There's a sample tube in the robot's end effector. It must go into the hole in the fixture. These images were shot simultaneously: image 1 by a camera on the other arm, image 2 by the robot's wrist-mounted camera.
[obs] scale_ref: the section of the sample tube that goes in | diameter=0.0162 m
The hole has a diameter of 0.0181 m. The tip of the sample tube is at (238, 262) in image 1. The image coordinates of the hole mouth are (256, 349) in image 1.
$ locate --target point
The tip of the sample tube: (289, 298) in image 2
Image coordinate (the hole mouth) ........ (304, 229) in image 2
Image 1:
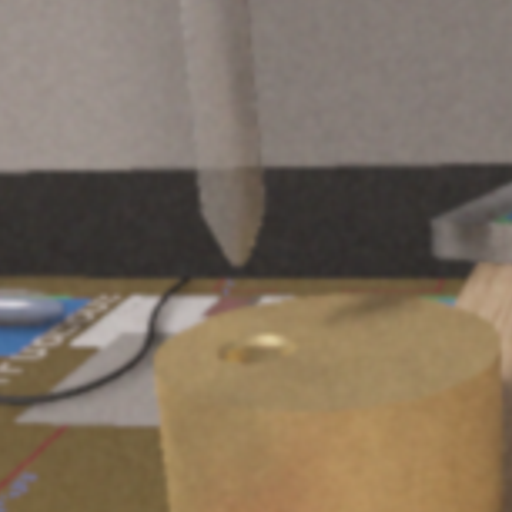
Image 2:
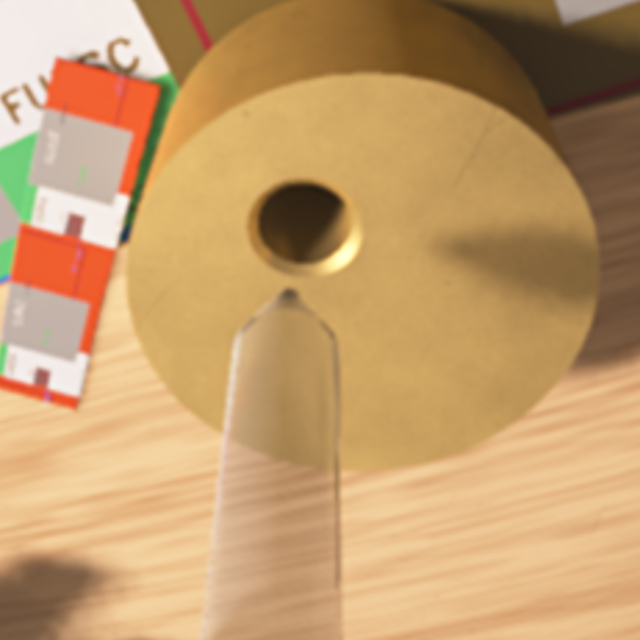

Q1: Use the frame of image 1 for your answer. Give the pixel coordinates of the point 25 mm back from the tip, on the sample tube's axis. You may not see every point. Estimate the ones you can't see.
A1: (230, 169)
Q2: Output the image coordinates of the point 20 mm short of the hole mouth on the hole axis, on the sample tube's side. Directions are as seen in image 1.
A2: (249, 279)
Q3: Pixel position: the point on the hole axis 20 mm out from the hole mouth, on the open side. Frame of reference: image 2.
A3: (302, 289)
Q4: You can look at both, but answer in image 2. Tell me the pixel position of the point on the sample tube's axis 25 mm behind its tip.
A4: (283, 396)
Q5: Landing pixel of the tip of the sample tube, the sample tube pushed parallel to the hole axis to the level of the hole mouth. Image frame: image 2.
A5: (293, 222)
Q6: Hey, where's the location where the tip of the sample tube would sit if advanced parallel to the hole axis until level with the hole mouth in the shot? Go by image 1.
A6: (247, 350)
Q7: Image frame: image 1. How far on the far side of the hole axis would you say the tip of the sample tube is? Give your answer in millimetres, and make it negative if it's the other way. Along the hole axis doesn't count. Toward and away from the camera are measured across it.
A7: -0.6
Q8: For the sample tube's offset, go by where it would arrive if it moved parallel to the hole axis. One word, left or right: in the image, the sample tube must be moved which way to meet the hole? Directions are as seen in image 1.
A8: right
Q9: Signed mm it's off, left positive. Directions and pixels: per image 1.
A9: 2.5 mm
